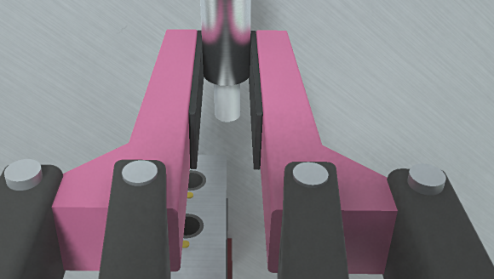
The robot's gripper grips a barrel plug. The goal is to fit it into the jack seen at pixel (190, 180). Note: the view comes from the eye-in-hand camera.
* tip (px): (227, 117)
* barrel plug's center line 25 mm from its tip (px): (225, 10)
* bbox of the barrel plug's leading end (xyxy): [218, 112, 236, 122]
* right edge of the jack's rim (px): (202, 180)
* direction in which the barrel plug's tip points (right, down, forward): [0.02, 0.85, 0.52]
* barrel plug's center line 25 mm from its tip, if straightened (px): (229, 10)
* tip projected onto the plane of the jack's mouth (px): (226, 214)
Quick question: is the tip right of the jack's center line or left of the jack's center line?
right
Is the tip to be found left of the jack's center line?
no
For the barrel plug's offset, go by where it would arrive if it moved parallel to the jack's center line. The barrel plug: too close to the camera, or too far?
Too close
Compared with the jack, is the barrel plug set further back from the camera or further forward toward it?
Further forward
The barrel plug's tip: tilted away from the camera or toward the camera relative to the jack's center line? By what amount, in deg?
away, 1°
